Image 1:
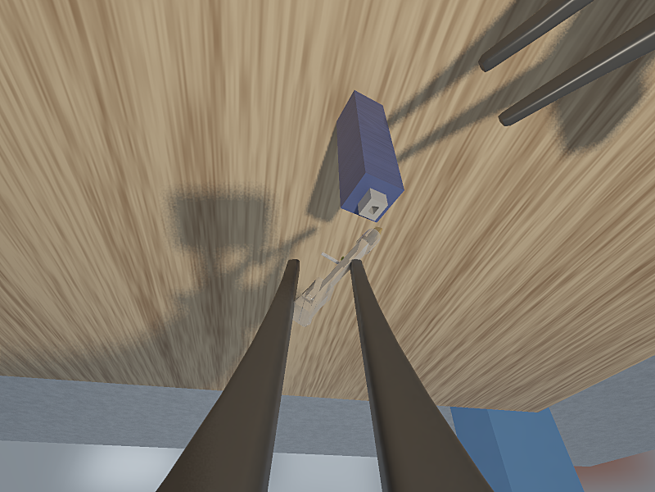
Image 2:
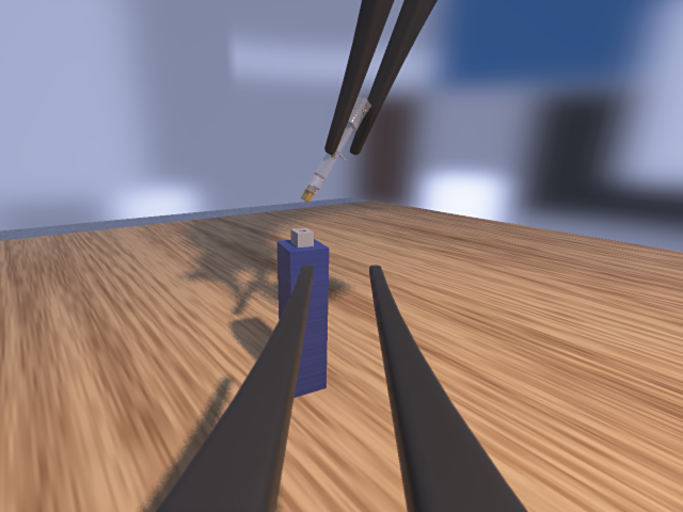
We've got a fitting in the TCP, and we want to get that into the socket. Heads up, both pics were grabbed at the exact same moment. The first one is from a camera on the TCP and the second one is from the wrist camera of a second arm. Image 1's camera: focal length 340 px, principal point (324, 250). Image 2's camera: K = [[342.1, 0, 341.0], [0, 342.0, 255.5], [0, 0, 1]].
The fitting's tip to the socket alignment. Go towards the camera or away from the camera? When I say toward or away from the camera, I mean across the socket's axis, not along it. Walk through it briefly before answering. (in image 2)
Image 2: tip at (305, 200), socket at (302, 230)
Image 1: tip at (377, 231), socket at (373, 209)
Let g be the gap along the axis, d the offset away from image 2's camera, and s the offset to the right in image 2
s ≈ 1.5 mm
In image 2 it looks 15.4 mm out along the axis: 0.97 g + 0.23 d = 15.4
In image 1 it looks 0.6 mm across the axis (right is positive): -0.87 d - 0.5 s = 0.6
Solving: g = 16.2 mm, d = -1.6 mm
Answer: Away
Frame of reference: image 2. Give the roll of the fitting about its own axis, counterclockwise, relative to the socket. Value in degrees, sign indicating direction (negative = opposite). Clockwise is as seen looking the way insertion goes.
17
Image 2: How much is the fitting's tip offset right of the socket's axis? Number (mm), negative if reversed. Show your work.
Tip at (305, 200), socket at (302, 230)
Gap along the axis ≈ 16.2 mm
Pushed straight in, it lands at (305, 231)
Its miss has a component of 2.9 px right
Scale that way ≈ 1.91 px/mm
Offset = 2.9 / 1.91 = 1.5 mm
Answer: 1.5
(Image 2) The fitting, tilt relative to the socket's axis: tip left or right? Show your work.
Tip at (305, 200)
50 mm back along its center line: (354, 117)
If it were straight, that would be at (305, 93)
The difference has a component of 52.0 px right
At about 2.03 px/mm, that's 52.0 / 2.03 = 25.6 mm
Its back end leans asin(25.6 / 50) = 31° that way, so its tip points left
Answer: Left
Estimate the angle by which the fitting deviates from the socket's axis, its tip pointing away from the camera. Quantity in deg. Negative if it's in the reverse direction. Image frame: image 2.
-15
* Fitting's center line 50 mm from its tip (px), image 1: (315, 297)
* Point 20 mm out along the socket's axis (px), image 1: (377, 241)
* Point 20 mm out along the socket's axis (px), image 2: (302, 192)
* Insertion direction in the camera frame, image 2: [-0.03, 0.95, 0.30]
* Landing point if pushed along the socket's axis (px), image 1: (374, 206)
